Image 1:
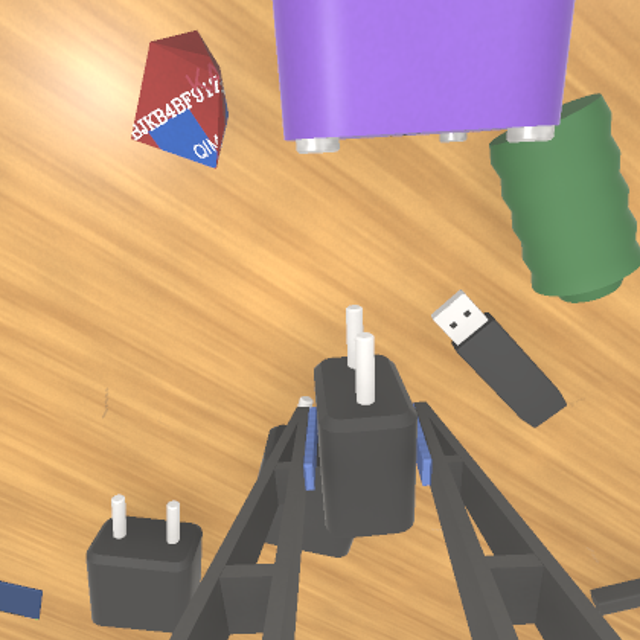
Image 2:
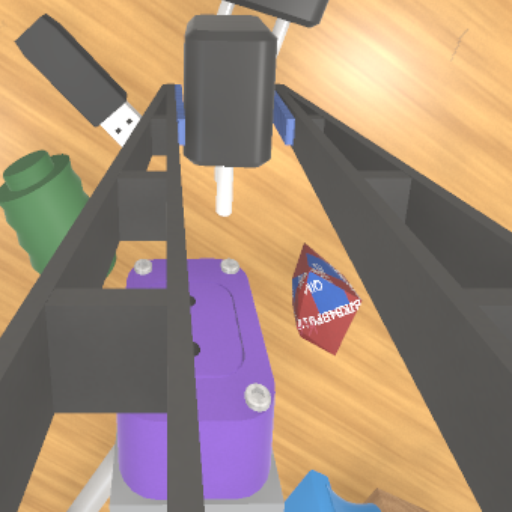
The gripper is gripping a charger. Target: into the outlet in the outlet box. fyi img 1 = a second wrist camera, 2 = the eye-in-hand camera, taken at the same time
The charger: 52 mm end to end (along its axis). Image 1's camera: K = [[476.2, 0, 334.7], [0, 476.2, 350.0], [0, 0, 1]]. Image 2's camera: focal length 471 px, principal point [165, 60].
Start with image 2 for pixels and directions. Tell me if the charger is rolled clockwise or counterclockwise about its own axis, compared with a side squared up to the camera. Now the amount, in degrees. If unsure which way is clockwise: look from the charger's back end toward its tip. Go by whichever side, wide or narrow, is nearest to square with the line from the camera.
3 degrees counterclockwise
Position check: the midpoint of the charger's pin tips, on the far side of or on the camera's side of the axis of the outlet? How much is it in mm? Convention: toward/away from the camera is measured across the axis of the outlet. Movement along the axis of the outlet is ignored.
6.4 mm to the far side
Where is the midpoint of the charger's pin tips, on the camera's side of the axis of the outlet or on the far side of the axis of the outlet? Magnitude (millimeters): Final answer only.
6.4 mm to the far side
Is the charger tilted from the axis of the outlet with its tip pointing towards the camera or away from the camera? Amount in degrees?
1 degree towards
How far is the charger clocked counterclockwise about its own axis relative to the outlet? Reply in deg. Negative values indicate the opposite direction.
-5
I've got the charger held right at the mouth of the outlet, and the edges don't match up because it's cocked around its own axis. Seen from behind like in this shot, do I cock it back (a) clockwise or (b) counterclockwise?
b
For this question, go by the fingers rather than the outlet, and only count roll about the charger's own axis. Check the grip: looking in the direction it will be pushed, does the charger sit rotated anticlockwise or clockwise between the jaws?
It sits rotated clockwise between the jaws.
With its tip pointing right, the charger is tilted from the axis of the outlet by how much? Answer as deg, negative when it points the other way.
0
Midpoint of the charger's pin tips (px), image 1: [358, 320]
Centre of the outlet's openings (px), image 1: [405, 134]
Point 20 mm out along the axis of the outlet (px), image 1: [404, 238]
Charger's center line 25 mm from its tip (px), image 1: [361, 409]
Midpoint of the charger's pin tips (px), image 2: [222, 196]
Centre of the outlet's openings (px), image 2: [188, 323]
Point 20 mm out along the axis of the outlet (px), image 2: [189, 266]
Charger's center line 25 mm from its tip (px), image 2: [225, 116]
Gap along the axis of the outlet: 39.9 mm
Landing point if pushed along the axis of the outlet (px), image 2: [219, 310]
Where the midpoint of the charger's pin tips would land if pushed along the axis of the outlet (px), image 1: [353, 137]
